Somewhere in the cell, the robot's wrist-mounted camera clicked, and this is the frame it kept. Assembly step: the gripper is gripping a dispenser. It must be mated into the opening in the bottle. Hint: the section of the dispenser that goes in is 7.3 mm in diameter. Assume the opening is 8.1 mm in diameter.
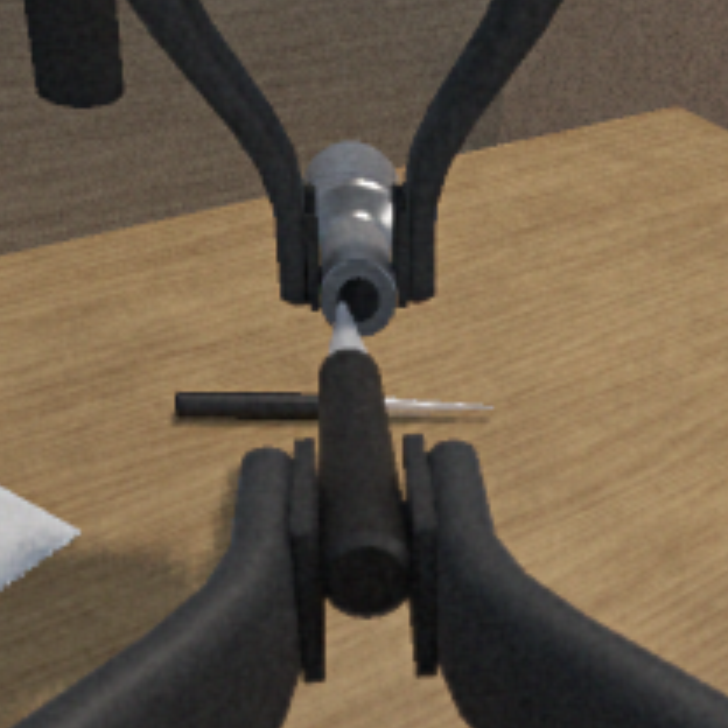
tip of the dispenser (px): [342, 306]
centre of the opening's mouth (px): [358, 299]
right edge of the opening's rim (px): [380, 299]
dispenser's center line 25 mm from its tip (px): [346, 343]
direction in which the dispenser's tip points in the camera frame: [-0.08, -0.49, 0.87]
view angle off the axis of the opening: 13°

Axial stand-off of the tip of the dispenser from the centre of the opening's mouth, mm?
Hard to tell from nearly end-on: roughly 0 to 16 mm. A look from the side would settle it.
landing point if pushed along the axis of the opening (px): [342, 294]
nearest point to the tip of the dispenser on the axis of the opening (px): [359, 311]

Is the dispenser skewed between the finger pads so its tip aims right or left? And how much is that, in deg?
left, 1°

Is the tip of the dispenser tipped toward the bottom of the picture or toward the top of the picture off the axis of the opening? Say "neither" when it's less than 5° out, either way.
neither

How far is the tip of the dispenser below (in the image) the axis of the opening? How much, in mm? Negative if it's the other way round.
-1.0

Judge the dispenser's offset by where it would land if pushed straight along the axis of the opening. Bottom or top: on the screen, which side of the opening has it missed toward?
top

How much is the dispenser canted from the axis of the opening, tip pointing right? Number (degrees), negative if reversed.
-1
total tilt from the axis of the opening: 1°
